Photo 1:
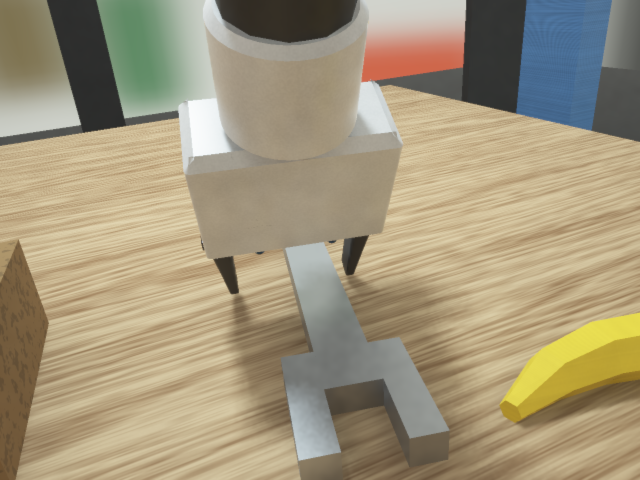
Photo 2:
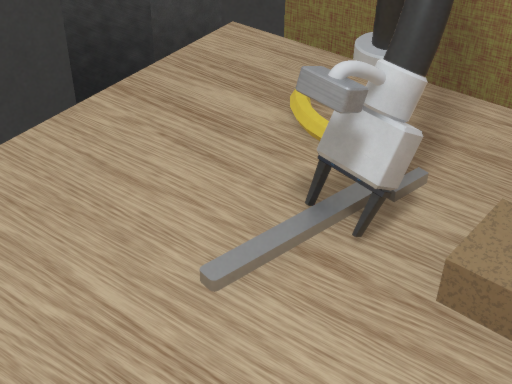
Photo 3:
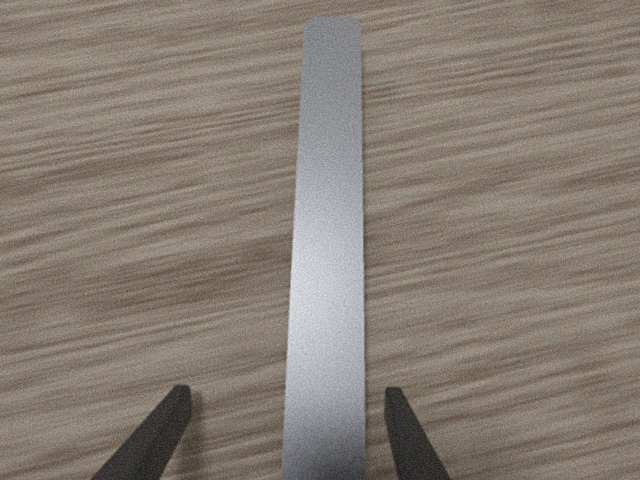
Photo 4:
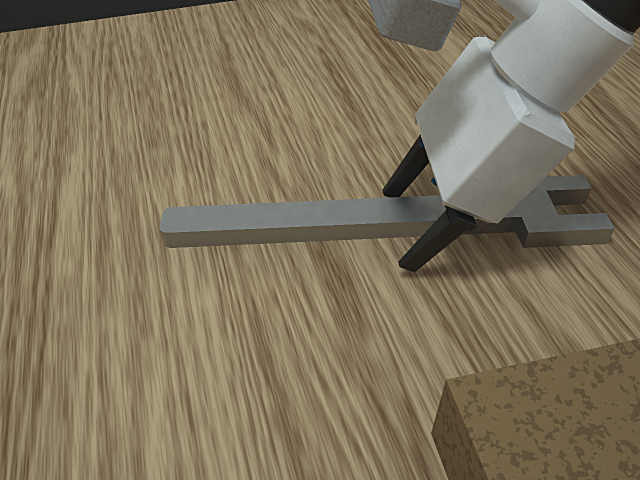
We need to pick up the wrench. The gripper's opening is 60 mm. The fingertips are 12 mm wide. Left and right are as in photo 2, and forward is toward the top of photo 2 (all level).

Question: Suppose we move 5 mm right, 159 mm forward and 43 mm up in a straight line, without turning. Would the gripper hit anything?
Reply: No
